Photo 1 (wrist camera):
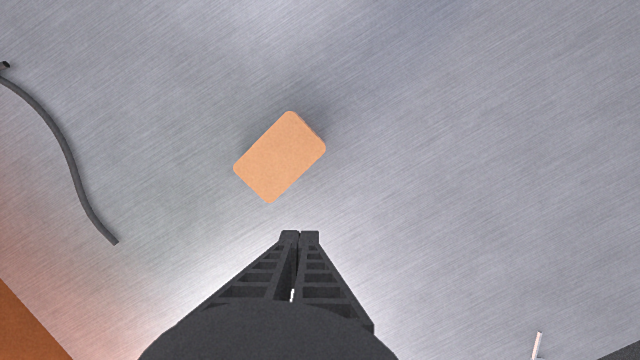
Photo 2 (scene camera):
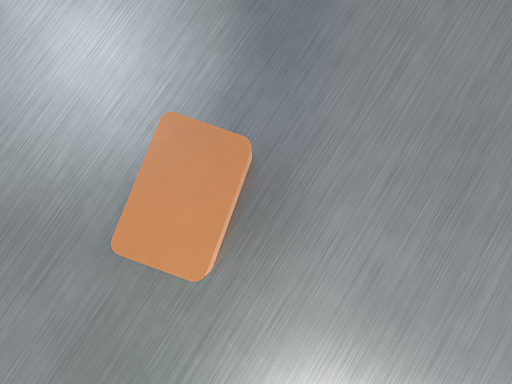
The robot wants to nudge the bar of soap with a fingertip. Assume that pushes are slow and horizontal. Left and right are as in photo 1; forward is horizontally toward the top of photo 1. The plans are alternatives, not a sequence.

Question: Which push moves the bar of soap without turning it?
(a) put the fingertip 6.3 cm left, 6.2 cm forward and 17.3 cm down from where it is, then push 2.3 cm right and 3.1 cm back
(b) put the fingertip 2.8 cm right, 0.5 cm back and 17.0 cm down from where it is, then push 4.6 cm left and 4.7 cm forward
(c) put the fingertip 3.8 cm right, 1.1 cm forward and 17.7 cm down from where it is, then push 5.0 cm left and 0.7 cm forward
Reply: (a)

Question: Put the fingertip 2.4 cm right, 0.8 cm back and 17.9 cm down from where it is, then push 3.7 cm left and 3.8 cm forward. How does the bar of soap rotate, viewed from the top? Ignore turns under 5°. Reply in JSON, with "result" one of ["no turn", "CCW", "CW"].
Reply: {"result": "CCW"}

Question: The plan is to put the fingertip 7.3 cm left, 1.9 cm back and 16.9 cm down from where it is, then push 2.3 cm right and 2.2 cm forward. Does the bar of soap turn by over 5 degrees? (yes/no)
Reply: no

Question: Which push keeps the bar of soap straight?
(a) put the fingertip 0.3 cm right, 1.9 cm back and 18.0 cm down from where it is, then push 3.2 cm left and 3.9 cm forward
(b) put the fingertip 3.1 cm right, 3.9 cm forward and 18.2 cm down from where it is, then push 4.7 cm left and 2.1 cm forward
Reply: (a)

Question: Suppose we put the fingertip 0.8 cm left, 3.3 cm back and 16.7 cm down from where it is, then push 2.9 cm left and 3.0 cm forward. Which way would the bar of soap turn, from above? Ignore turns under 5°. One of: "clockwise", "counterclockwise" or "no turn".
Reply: clockwise

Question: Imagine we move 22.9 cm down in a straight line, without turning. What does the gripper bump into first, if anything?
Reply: The bar of soap

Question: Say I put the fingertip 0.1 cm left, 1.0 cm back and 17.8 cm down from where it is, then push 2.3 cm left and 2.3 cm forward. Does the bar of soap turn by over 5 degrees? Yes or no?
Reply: No

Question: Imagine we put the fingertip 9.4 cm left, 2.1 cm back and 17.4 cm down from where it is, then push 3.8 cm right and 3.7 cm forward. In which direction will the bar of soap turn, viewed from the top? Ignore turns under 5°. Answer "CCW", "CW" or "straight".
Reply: CW

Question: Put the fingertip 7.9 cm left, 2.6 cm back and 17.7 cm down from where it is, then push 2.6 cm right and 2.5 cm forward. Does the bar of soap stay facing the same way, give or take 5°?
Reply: Yes

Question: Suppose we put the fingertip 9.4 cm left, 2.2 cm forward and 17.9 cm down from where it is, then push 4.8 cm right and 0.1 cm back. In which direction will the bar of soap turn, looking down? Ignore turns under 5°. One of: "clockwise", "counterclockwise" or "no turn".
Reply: counterclockwise

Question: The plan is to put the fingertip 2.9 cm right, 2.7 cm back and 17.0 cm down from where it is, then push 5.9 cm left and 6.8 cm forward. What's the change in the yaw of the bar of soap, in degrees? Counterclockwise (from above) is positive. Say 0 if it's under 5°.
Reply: 48
